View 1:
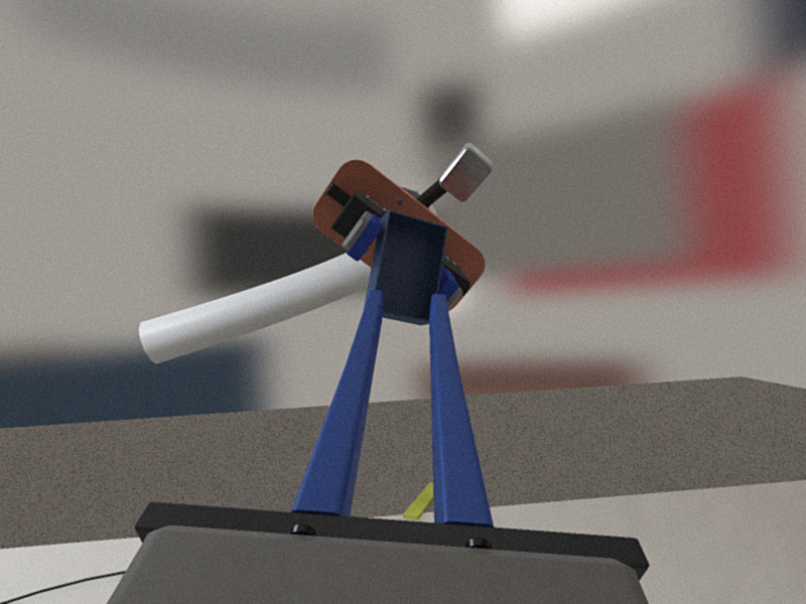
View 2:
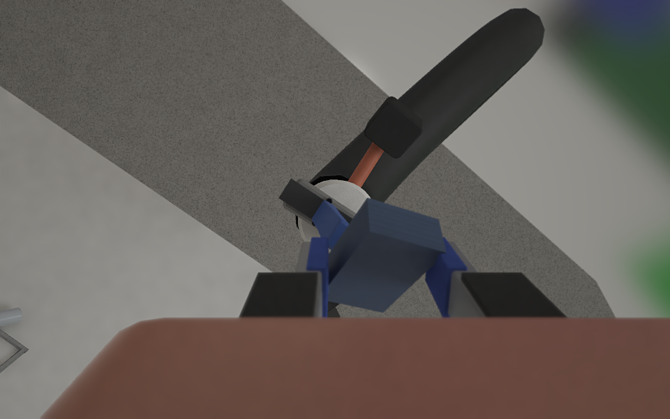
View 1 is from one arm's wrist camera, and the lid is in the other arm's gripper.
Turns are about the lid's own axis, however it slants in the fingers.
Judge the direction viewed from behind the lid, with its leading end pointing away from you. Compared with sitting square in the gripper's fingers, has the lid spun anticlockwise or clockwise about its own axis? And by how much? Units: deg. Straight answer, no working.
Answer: Clockwise, 23°

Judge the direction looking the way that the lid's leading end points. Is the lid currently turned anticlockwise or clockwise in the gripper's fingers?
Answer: Clockwise
